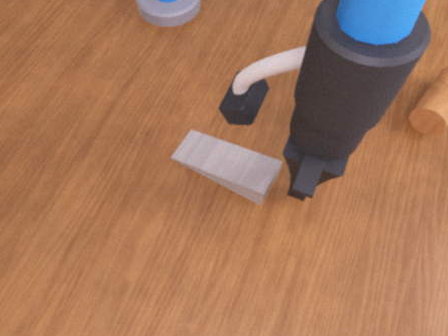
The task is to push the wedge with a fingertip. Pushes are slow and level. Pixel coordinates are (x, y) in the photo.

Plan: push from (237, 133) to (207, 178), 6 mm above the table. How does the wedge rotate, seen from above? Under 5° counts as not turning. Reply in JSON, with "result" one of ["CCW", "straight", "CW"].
{"result": "CCW"}
